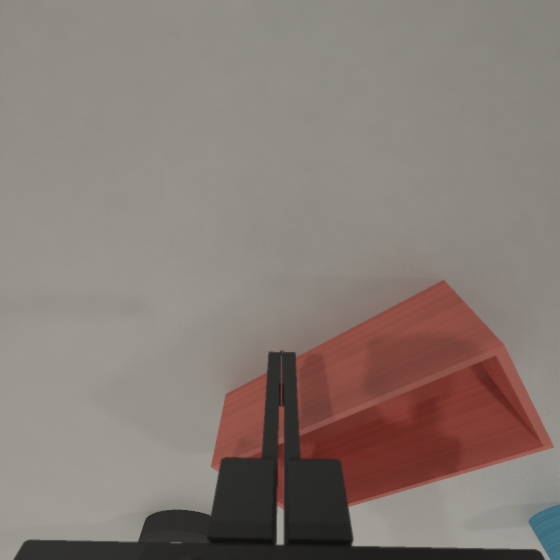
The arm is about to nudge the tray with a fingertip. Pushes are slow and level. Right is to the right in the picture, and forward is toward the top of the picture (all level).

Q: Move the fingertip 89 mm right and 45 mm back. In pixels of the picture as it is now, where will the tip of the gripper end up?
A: [458, 425]

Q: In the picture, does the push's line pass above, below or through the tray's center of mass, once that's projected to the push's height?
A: Above it

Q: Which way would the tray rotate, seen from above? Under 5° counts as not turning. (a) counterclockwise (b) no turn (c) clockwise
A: c

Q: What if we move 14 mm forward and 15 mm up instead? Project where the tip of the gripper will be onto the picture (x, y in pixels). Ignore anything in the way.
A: [281, 366]

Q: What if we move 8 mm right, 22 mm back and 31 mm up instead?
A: [303, 466]
